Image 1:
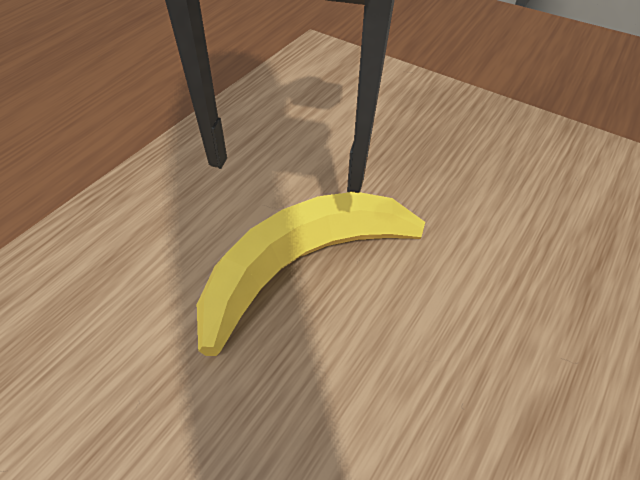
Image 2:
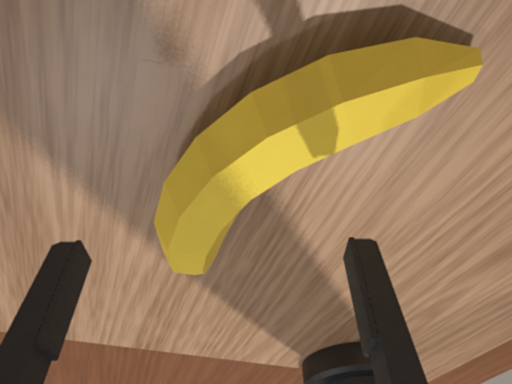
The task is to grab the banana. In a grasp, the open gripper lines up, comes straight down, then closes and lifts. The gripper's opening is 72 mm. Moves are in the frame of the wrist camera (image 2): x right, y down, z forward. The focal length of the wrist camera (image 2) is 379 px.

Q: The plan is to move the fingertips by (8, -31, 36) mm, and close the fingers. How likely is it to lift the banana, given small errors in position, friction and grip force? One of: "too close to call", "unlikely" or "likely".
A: likely

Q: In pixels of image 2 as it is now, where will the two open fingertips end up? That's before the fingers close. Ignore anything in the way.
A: (151, 153) and (343, 151)

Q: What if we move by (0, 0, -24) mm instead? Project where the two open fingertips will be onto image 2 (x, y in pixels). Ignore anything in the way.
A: (38, 266) and (370, 262)

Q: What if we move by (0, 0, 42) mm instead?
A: (135, 233) and (320, 231)
